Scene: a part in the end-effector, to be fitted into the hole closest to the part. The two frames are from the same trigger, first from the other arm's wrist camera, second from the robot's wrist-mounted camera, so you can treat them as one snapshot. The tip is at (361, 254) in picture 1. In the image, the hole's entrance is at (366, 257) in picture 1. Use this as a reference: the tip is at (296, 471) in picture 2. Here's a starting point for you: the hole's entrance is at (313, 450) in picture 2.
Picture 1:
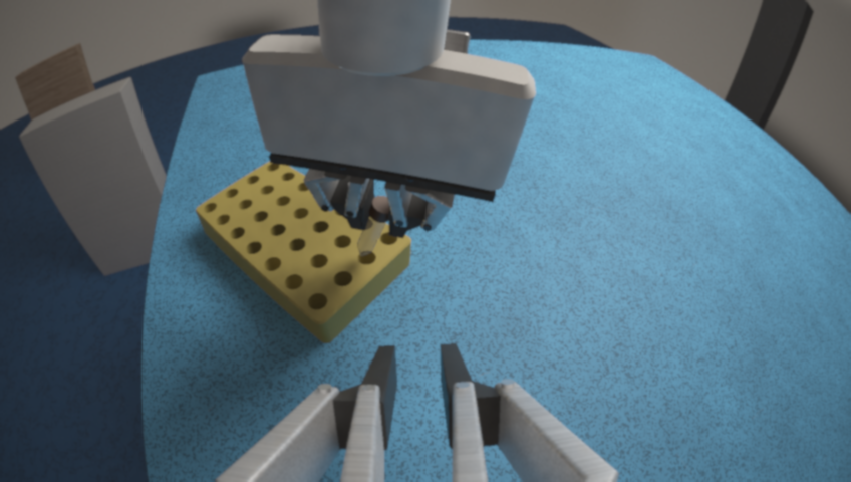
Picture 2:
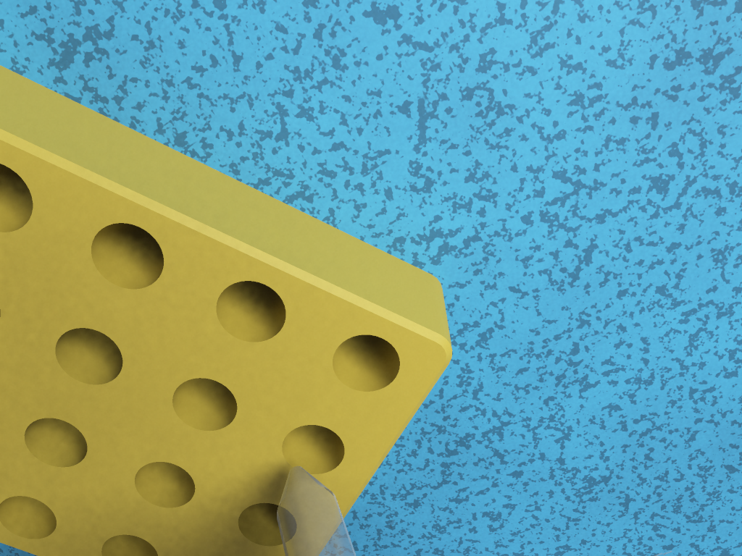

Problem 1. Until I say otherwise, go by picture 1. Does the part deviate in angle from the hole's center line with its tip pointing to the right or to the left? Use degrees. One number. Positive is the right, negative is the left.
-17
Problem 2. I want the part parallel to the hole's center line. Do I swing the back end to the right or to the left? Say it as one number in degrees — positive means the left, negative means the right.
17
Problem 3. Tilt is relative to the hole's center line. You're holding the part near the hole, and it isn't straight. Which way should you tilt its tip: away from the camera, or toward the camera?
toward
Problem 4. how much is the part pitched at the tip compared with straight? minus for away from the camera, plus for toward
-7°
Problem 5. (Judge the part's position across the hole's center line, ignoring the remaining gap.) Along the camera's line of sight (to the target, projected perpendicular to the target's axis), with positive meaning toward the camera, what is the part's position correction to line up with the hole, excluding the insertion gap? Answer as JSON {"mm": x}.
{"mm": -0.7}
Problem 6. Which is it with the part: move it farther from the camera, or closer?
Move it farther from the camera, 0.7 mm.
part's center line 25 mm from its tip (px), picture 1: (371, 232)
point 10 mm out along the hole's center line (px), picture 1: (366, 247)
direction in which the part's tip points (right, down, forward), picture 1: [-0.38, 0.58, 0.72]
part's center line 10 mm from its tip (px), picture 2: (306, 508)
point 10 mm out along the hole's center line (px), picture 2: (307, 485)
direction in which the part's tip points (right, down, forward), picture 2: [-0.29, -0.43, 0.85]
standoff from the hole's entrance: 4.5 mm
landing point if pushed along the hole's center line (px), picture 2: (299, 456)
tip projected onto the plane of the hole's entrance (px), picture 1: (362, 258)
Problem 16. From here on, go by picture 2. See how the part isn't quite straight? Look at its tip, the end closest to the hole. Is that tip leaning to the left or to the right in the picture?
Left
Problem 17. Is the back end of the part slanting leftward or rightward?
It slants rightward.
